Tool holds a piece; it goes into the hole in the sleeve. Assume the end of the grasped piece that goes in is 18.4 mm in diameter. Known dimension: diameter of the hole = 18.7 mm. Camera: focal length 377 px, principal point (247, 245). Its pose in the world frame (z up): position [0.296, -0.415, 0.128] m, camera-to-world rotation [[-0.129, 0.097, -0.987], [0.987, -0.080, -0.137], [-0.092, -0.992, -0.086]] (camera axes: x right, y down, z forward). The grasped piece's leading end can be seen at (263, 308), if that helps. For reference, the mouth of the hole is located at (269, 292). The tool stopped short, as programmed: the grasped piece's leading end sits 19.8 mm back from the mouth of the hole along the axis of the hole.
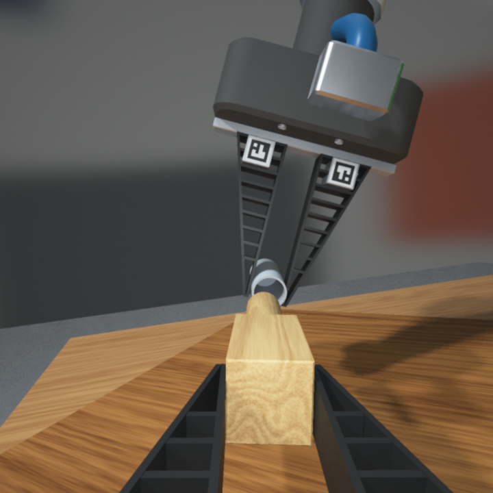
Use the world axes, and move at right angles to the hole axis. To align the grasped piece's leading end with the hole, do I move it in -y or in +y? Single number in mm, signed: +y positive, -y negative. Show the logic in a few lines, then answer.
Move right ≈ 5.1 mm, along [-0.12, 0.99, 0.11]
Move away from the camera ≈ -1.4 mm, along [-0.12, 0.09, -0.99]
y: 5.1 × 0.99 + -1.4 × 0.09 = 4.9 mm
Answer: 4.9
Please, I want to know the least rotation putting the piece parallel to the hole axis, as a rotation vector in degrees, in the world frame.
[-1, 7, 2]
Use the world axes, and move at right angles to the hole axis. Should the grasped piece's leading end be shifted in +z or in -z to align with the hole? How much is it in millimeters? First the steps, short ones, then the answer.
Move right ≈ 5.1 mm, along [-0.12, 0.99, 0.11]
Move away from the camera ≈ -1.4 mm, along [-0.12, 0.09, -0.99]
z: 5.1 × 0.11 + -1.4 × -0.99 = 1.9 mm
Answer: 1.9 mm +z
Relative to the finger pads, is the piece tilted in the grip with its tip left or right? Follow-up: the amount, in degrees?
3° right
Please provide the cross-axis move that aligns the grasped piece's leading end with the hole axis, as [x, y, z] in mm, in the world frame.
[-0.5, 4.9, 1.9]
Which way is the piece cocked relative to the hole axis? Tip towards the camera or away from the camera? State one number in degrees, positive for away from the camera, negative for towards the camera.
7
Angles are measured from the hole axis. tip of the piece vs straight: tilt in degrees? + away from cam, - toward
+7°
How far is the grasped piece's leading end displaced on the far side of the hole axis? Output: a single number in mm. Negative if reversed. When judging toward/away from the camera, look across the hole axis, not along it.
1.4
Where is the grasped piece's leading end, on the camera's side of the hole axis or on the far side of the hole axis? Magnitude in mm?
1.4 mm to the far side
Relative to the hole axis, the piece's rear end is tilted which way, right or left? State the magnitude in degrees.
1° left
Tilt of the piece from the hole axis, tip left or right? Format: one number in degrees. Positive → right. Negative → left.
1
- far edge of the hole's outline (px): (272, 307)
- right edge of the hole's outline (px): (284, 289)
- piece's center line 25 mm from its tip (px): (264, 320)
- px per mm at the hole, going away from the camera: 1.6
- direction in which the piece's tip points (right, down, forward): [0.03, -0.08, 1.00]
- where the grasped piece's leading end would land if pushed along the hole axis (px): (261, 296)
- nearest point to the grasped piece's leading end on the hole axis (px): (271, 304)
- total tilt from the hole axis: 7°
